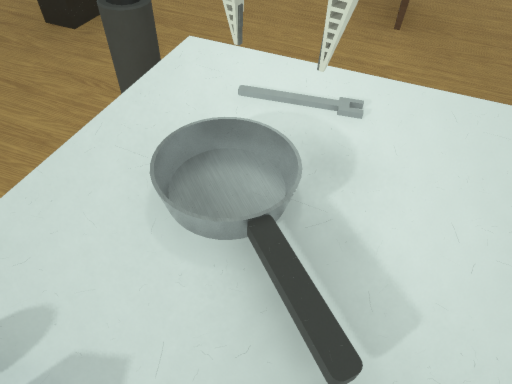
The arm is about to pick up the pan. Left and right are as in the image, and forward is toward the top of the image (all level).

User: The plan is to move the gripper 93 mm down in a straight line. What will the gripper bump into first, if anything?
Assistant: The pan
